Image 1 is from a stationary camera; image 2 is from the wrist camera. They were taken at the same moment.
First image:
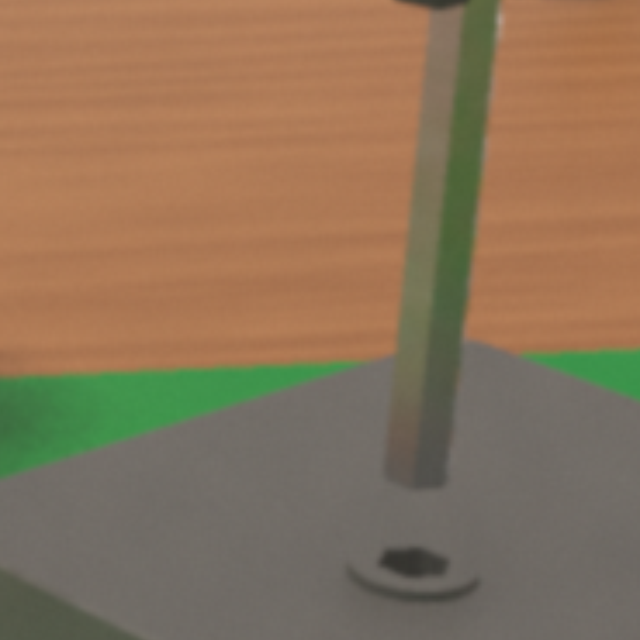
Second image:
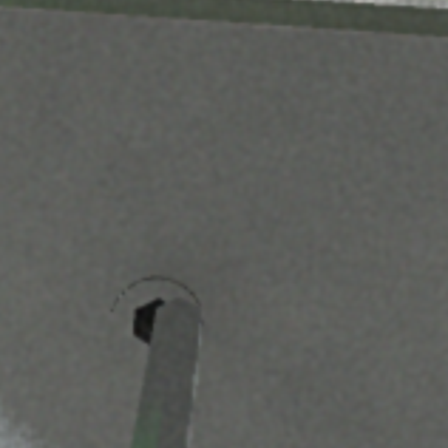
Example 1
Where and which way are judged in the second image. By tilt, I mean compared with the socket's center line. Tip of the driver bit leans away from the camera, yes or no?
No
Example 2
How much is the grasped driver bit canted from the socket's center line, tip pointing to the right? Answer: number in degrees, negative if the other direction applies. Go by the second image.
+1.9
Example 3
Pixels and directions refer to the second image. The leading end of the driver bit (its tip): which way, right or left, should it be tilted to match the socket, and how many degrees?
Left, 1.9°
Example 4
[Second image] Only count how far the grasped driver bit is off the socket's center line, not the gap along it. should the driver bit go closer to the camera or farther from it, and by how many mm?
farther from the camera, 2.7 mm
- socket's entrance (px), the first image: (414,562)
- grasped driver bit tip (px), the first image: (416,477)
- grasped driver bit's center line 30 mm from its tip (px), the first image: (453,132)
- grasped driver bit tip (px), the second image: (179,320)
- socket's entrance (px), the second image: (157,323)
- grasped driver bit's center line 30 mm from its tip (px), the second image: (164,425)
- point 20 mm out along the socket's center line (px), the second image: (152,383)
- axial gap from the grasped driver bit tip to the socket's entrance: 6.1 mm
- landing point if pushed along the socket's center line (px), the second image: (180,303)
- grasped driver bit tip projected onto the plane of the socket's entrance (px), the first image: (409,543)
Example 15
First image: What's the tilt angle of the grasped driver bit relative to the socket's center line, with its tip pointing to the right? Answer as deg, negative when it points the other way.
-0.2
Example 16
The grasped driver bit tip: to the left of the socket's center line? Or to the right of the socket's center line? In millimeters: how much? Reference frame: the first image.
left, 0.6 mm
